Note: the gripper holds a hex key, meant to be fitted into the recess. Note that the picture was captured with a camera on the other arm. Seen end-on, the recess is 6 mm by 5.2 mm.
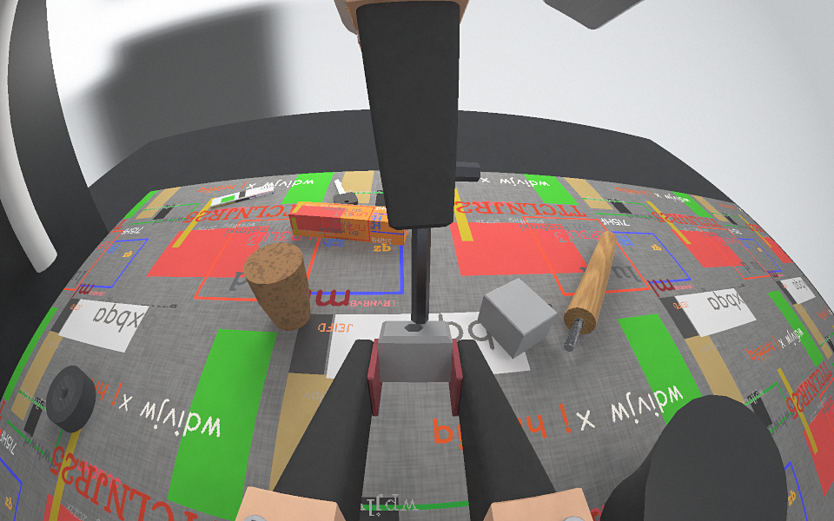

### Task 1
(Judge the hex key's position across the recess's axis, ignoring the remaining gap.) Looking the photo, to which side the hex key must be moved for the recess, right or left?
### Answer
Left
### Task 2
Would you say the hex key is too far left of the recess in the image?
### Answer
No
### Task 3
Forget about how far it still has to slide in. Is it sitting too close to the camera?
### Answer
No
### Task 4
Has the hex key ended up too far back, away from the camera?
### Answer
Yes
